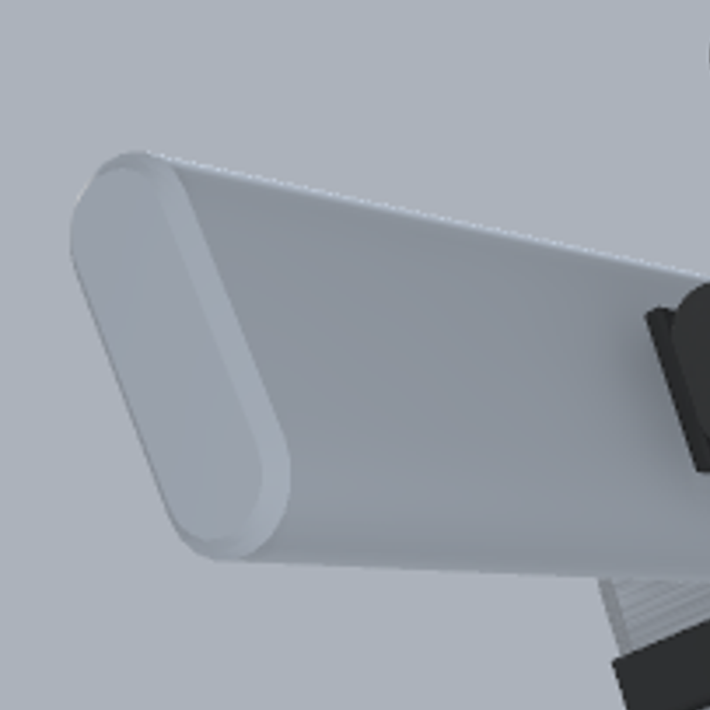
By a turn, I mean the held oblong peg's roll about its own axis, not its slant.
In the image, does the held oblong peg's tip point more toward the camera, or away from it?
toward
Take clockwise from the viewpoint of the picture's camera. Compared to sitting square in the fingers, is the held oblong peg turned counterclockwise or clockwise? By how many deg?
counterclockwise, 7°
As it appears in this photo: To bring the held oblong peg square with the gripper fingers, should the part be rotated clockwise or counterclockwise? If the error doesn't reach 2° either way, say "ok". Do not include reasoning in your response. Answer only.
clockwise
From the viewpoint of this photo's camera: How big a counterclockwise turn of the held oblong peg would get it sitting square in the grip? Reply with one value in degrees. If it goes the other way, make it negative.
-7
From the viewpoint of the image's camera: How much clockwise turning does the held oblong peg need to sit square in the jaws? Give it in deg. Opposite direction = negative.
7
